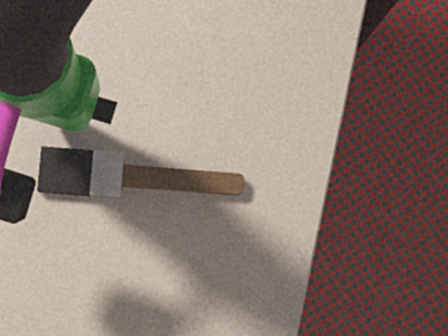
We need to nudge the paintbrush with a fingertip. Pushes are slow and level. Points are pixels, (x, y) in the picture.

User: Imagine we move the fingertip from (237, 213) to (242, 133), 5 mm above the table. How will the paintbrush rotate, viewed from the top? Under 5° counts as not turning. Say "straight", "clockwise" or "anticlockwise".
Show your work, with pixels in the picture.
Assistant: In the picture, it goes mostly up.
The center of mass is at (125, 175).
The push's line passes right of the center of mass.
Pushing up, right of the center of mass, turns it counterclockwise.
Answer: anticlockwise
